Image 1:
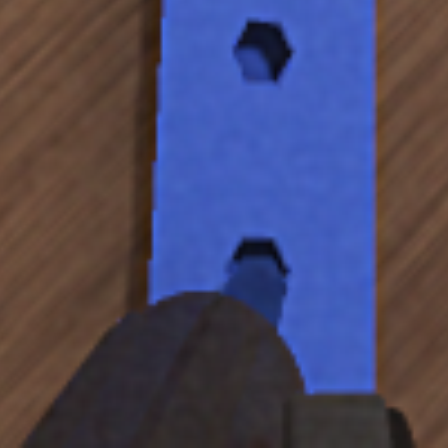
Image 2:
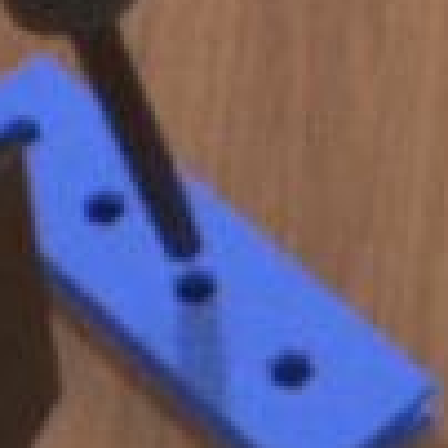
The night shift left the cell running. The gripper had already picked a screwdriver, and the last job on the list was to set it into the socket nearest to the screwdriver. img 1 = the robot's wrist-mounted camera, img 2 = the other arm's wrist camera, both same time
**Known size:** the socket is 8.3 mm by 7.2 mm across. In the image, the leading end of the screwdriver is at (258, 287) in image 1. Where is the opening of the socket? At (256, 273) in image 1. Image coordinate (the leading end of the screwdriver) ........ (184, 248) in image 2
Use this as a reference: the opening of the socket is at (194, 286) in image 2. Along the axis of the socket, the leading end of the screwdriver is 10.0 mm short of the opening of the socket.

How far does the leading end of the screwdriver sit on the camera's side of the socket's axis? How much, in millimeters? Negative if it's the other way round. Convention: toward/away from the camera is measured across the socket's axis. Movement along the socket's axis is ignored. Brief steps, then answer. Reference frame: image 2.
Image 2: tip at (184, 248), socket at (194, 286)
Image 1: tip at (258, 287), socket at (256, 273)
Let g be the gap along the axis, d the offset away from image 2's camera, and s the offset to the right in image 2
s ≈ -0.5 mm
In image 2 it looks 6.6 mm out along the axis: 0.6 g + 0.8 d = 6.6
In image 1 it looks 1.4 mm out along the axis: 0.23 g - 0.75 d + 0.62 s = 1.4
Solving: g = 10.0 mm, d = 0.8 mm
=> -0.8

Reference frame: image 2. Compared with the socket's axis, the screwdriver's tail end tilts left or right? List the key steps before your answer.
Tip at (184, 248)
50 mm back along its center line: (102, 52)
If it were straight, that would be at (147, 44)
The difference has a component of 45.8 px left
At about 6.9 px/mm, that's 45.8 / 6.9 = 6.6 mm
Its tail end leans asin(6.6 / 50) = 8° that way, so its tip points right
=> Left
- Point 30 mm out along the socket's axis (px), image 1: (263, 348)
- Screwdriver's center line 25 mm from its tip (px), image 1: (240, 331)
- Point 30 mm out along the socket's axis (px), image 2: (174, 176)
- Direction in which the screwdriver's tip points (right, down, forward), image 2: [0.05, 0.58, 0.81]
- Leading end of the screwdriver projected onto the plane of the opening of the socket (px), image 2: (191, 283)
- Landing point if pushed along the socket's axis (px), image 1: (256, 265)

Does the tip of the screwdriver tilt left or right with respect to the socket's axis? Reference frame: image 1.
Right

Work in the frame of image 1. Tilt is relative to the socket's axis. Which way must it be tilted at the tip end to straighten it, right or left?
left
